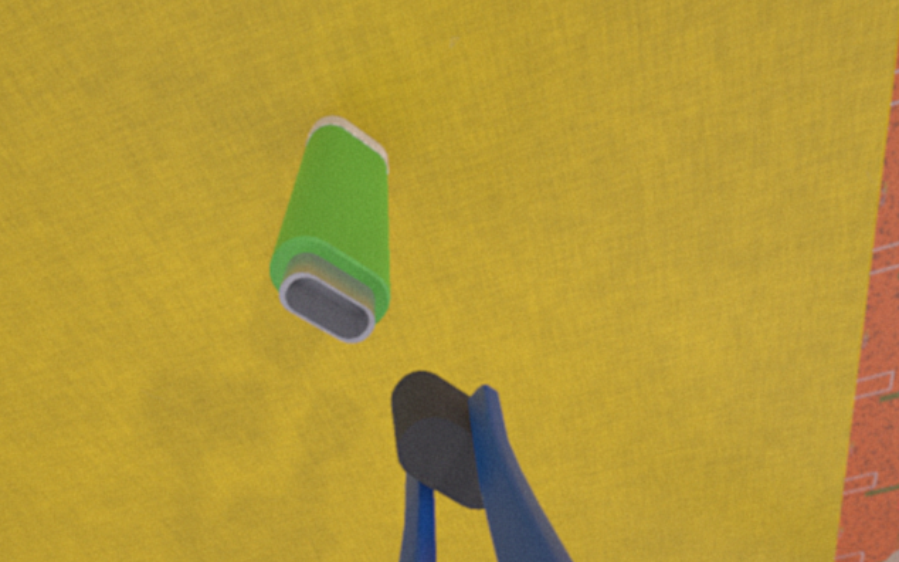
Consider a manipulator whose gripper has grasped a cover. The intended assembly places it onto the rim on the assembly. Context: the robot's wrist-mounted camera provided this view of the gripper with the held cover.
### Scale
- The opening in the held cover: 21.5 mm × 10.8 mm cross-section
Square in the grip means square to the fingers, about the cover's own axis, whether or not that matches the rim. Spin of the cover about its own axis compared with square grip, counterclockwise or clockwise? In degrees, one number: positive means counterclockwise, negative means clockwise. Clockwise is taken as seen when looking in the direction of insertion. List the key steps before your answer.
Across its leading end, its midline runs from (423, 433) to (458, 388)
Square in the fingers, that would run from (423, 433) to (458, 388)
So it's rolled about 0°
=> 0
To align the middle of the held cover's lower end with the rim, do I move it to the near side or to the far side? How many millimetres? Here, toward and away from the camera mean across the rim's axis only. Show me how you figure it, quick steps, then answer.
Leading end at (440, 411), rim at (327, 309)
Gap along the axis ≈ 3.8 mm
Pushed straight on, it lands at (439, 400)
Its miss has a component of 92.0 px to the far side
Scale that way ≈ 3.91 px/mm
Offset = 92.0 / 3.91 = 23.5 mm
=> 23.5 mm to the near side
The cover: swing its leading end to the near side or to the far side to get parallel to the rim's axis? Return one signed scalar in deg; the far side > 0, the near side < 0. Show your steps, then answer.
Leading end at (440, 411)
20 mm back along its center line: (453, 453)
If it were straight, that would be at (448, 476)
The difference has a component of 20.1 px to the near side
At about 3.79 px/mm, that's 20.1 / 3.79 = 5.3 mm
Its rear end leans asin(5.3 / 20) = 15° that way, so its leading end points to the far side
=> -15
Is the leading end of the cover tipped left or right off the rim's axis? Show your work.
Leading end at (440, 411)
20 mm back along its center line: (453, 453)
If it were straight, that would be at (448, 476)
The difference has a component of 4.1 px right
At about 5.21 px/mm, that's 4.1 / 5.21 = 0.8 mm
Its rear end leans asin(0.8 / 20) = 2° that way, so its leading end points left
=> Left
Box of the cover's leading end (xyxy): [390, 369, 490, 450]
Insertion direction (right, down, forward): [-0.04, -0.60, 0.80]
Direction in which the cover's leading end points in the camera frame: [-0.08, -0.37, 0.93]
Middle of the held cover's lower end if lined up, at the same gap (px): (326, 319)
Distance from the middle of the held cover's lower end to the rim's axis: 33.1 mm
